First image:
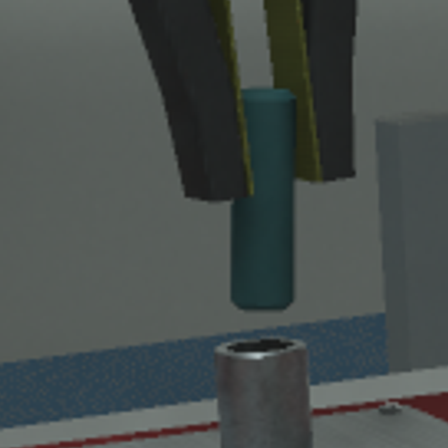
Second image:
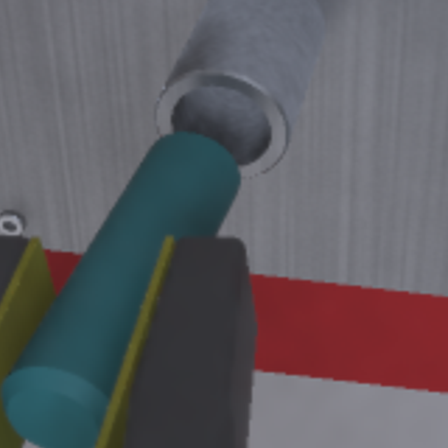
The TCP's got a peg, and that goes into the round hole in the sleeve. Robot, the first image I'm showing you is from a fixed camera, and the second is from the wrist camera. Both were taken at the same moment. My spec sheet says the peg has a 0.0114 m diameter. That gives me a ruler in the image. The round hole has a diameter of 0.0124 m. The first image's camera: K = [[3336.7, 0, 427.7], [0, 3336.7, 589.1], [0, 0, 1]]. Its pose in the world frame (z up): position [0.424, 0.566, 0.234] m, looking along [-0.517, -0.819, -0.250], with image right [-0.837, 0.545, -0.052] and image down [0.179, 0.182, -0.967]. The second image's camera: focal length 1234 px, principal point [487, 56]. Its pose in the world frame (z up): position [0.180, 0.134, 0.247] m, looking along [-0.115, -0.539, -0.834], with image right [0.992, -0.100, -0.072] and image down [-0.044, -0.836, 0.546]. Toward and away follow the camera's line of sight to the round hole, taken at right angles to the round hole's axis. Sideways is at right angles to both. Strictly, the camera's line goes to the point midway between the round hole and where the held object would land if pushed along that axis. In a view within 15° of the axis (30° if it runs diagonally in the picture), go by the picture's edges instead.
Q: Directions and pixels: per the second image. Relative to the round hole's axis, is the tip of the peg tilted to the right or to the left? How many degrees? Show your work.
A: Tip at [197, 164]
30 mm back along its center line: [93, 349]
If it were straight, that would be at [115, 354]
The difference has a component of 22.1 px to the left
At about 10.43 px/mm, that's 22.1 / 10.43 = 2.1 mm
Its back end leans asin(2.1 / 30) = 4° that way, so its tip points to the right
=> 4° right
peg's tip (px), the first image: [262, 308]
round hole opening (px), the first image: [260, 346]
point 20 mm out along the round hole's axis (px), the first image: [252, 236]
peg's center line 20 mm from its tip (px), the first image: [263, 197]
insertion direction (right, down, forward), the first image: [0.05, 0.97, 0.25]
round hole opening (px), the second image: [221, 127]
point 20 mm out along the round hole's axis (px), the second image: [174, 237]
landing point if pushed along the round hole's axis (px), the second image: [212, 130]
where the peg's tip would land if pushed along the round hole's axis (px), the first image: [265, 344]
